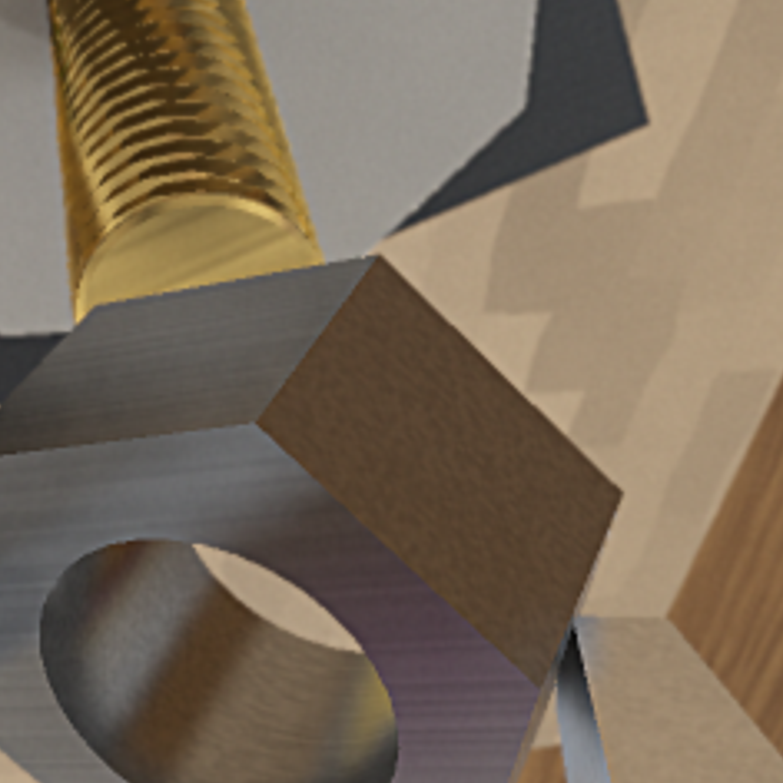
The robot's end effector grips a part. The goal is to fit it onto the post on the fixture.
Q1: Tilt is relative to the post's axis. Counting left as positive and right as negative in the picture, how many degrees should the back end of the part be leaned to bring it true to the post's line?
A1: -30°

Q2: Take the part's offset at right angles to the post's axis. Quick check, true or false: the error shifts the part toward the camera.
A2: True

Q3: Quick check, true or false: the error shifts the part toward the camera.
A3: True

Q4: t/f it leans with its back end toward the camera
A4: true

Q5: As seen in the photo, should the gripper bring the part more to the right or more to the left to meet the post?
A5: It should bring it more to the left.

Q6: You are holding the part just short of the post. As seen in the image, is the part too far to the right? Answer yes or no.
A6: Yes
